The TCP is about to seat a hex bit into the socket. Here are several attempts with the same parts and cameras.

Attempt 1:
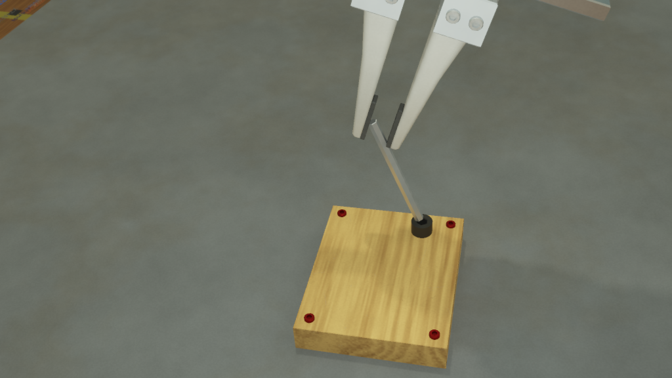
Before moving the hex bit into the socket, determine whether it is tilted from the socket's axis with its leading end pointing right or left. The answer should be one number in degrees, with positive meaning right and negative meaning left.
21

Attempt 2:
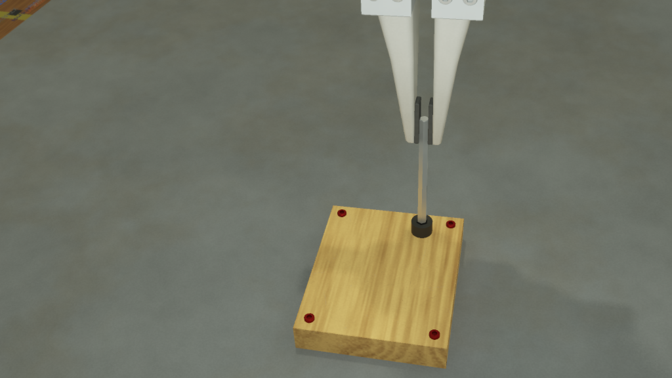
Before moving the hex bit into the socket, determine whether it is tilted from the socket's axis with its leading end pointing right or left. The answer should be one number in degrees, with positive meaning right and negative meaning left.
0
